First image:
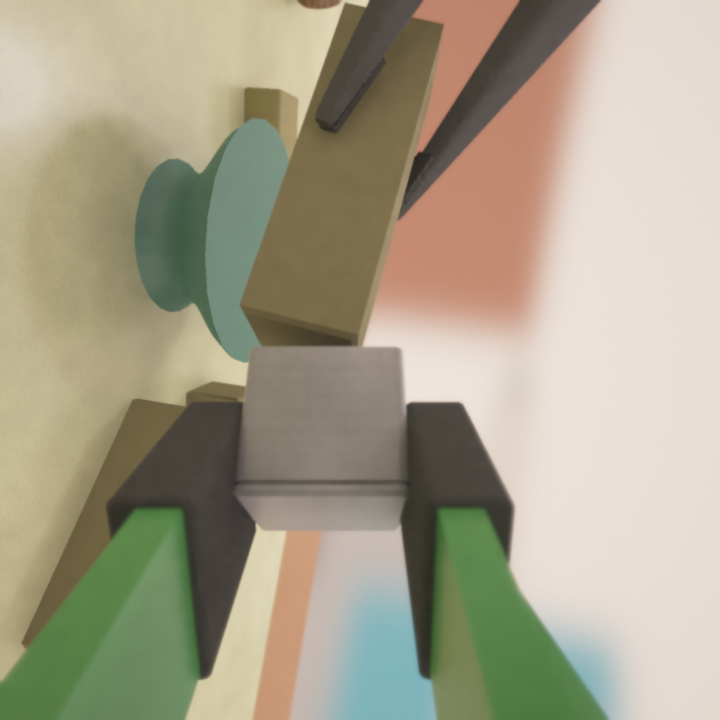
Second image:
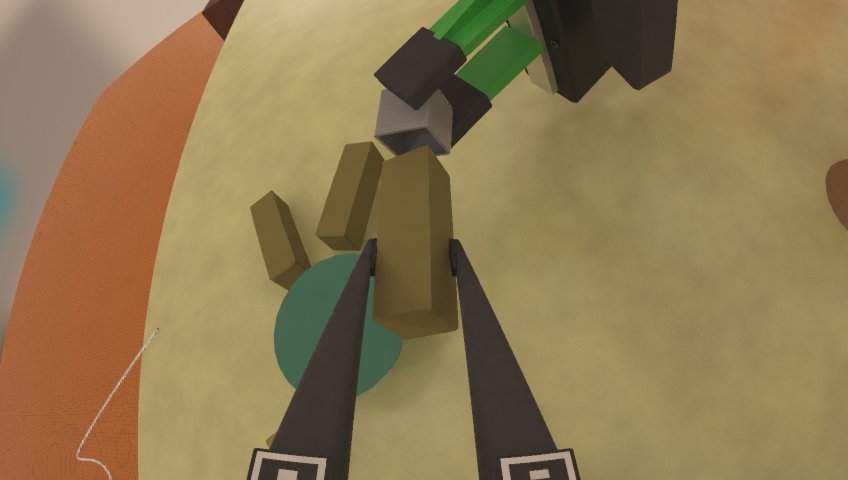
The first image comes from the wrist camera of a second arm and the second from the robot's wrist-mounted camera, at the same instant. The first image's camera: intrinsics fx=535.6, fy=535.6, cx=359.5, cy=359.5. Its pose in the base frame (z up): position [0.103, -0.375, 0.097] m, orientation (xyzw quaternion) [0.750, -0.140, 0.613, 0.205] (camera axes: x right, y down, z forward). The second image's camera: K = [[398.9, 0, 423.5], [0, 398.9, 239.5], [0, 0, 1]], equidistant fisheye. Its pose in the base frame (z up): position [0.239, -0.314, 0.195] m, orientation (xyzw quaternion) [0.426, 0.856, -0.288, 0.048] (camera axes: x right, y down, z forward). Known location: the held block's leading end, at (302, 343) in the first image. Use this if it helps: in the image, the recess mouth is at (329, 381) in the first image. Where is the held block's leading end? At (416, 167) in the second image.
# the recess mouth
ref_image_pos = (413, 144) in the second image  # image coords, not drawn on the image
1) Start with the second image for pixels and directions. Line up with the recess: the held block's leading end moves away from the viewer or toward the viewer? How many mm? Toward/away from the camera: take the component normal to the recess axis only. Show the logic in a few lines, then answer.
The second image: leading end at (416, 167), recess at (413, 144)
The first image: leading end at (302, 343), recess at (329, 381)
Let g be the gap along the axis, d the offset away from the second image's camera, and s the offset to the right in the second image
s ≈ 2.5 mm
In the second image it looks 9.5 mm out along the axis: 0.88 g + 0.47 d = 9.5
In the first image it looks -5.5 mm across the axis (right is positive): -0.84 d - 0.54 s = -5.5
Solving: g = 8.2 mm, d = 4.9 mm
=> 4.9 mm toward

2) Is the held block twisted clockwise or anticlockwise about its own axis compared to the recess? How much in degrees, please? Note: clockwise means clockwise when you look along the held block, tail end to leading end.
3° anticlockwise

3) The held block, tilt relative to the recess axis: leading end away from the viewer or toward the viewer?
Away

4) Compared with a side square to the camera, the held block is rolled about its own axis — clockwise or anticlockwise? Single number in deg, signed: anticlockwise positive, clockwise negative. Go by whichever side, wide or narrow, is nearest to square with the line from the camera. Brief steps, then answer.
Across its leading end, its midline runs from (397, 174) to (437, 160)
Square to the camera, that would run from (394, 167) to (439, 167)
So it's rolled about 28° anticlockwise
=> 28

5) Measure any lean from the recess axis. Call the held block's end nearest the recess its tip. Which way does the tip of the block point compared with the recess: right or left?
Left

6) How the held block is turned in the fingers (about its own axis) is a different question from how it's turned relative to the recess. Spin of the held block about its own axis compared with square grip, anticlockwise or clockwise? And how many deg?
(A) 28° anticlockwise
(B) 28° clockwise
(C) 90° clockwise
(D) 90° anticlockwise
A
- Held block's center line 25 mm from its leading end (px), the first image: (336, 230)
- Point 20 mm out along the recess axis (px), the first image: (332, 292)
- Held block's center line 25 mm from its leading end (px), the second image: (416, 213)
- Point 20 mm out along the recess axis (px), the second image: (408, 187)
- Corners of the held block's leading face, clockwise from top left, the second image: (385, 160), (426, 145), (446, 173), (407, 187)
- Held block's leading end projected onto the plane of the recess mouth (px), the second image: (418, 150)
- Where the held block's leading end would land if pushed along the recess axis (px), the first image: (300, 382)
